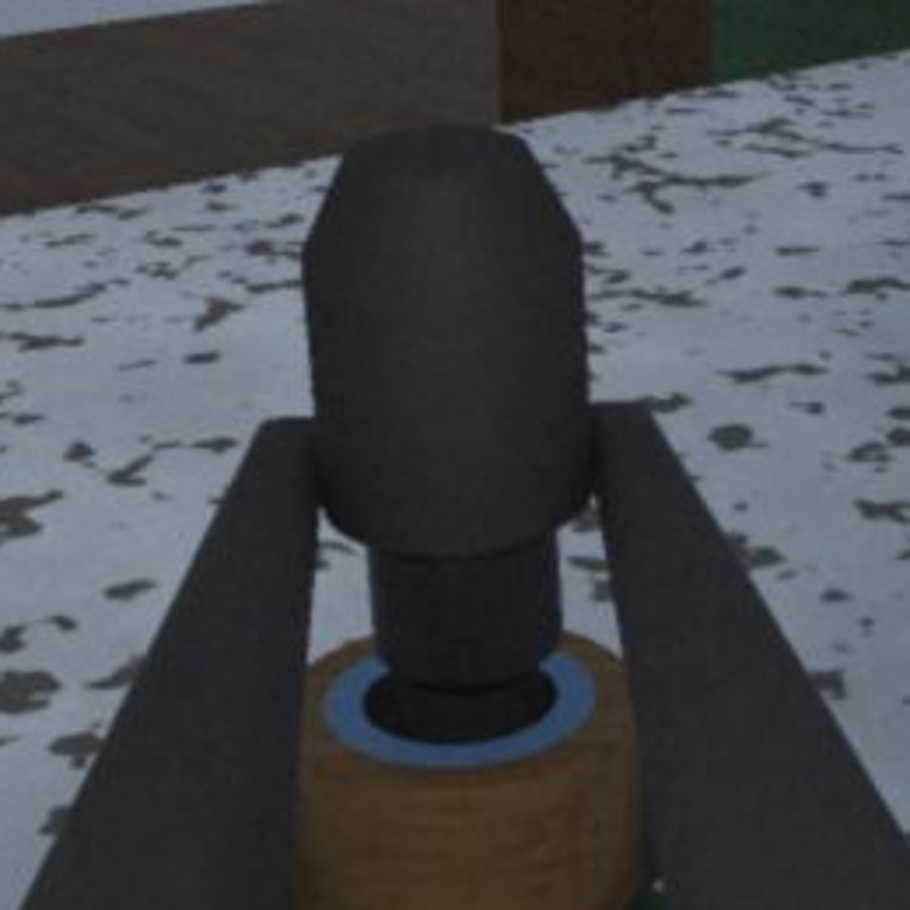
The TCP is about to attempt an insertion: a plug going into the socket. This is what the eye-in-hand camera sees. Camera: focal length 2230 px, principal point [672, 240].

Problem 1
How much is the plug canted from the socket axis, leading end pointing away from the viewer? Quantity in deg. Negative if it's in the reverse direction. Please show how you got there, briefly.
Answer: If it were straight, the plug would be seen about 63° from end-on
It's seen about 61° from end-on
Its top leans 63 - 61 = 2° toward the viewer, so its leading end points away from the viewer
Answer: 2
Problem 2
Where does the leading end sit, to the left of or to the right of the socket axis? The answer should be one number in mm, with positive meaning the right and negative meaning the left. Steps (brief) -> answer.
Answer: Leading end at [470, 662], socket at [460, 697]
Gap along the axis ≈ 3.1 mm
Pushed straight in, it lands at [472, 699]
Its miss has a component of 11.8 px to the right
Scale that way ≈ 13.11 px/mm
Offset = 11.8 / 13.11 = 0.9 mm
Answer: 0.9
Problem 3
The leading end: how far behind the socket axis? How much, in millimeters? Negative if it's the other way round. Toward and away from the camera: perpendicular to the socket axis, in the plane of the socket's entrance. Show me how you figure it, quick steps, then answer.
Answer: Leading end at [470, 662], socket at [460, 697]
Gap along the axis ≈ 3.1 mm
Pushed straight in, it lands at [472, 699]
Its miss has a component of 2.3 px toward the viewer
Scale that way ≈ 6.18 px/mm
Offset = 2.3 / 6.18 = 0.4 mm
Answer: -0.4
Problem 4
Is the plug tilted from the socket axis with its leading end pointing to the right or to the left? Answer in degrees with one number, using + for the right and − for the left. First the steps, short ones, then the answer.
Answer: Leading end at [470, 662]
30 mm back along its center line: [445, 292]
If it were straight, that would be at [455, 287]
The difference has a component of 10.2 px to the left
At about 13.91 px/mm, that's 10.2 / 13.91 = 0.7 mm
Its top leans asin(0.7 / 30) = 1° that way, so its leading end points to the right
Answer: 1
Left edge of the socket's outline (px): [361, 703]
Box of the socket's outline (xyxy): [362, 652, 557, 746]
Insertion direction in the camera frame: [0.01, 0.96, 0.28]
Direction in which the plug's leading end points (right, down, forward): [0.03, 0.95, 0.31]
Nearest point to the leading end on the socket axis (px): [458, 661]
